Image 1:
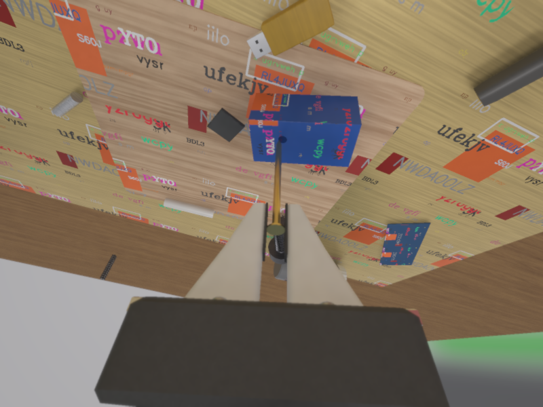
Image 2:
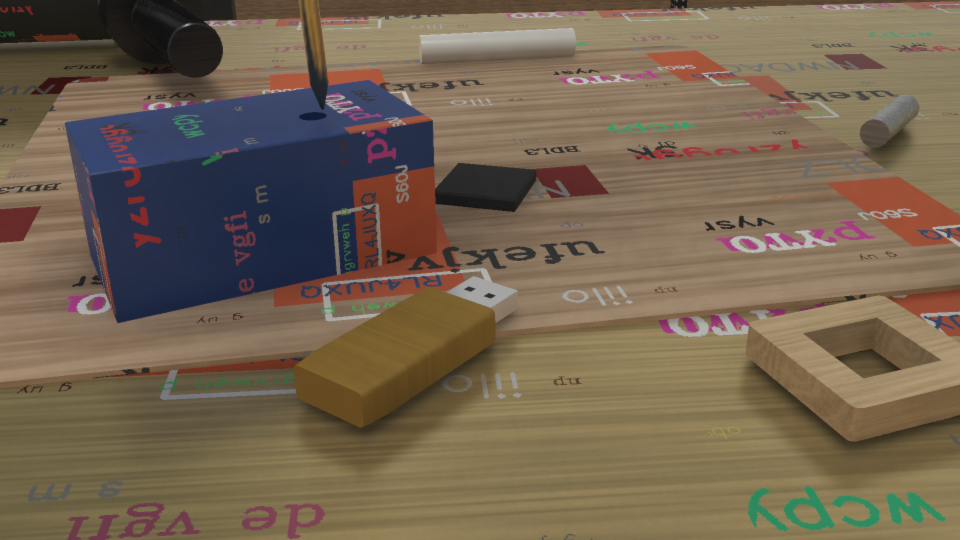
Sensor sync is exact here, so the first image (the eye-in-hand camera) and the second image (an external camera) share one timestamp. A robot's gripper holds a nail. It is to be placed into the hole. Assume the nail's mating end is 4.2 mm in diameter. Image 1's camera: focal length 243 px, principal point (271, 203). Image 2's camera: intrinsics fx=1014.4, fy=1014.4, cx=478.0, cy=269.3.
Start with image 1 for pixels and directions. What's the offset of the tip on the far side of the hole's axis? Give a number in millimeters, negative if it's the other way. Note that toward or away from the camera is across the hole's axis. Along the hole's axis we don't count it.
0
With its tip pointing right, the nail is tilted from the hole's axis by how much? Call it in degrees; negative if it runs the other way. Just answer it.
-4.1
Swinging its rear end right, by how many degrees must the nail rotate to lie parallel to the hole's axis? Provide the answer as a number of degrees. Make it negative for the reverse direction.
-4.1
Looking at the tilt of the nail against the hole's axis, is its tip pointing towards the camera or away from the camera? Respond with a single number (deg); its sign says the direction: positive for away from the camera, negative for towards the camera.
6.3
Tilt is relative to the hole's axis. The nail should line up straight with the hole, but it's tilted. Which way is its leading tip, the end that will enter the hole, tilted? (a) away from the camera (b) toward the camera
a
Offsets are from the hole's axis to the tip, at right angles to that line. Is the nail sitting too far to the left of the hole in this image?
Yes
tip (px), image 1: (279, 140)
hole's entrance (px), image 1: (282, 139)
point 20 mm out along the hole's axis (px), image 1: (279, 159)
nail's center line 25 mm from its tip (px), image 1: (278, 162)
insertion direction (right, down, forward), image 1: [0.12, -0.80, 0.58]
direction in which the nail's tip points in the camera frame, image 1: [0.04, -0.75, 0.66]
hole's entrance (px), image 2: (312, 116)
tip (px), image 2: (322, 109)
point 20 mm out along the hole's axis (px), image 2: (305, 29)
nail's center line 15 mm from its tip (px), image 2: (314, 46)
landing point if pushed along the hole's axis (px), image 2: (323, 115)
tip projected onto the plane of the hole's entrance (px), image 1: (279, 138)
